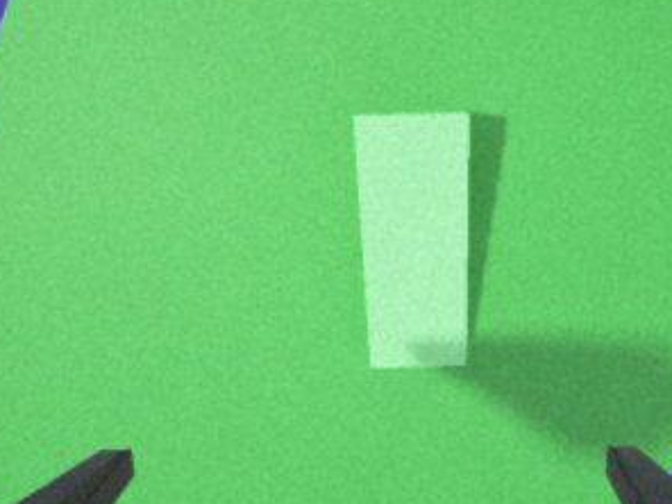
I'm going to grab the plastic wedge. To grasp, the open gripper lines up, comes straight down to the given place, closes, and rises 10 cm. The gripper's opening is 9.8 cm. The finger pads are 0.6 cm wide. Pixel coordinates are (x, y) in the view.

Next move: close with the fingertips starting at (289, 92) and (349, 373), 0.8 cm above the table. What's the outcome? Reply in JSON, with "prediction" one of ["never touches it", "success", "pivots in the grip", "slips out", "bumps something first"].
{"prediction": "never touches it"}
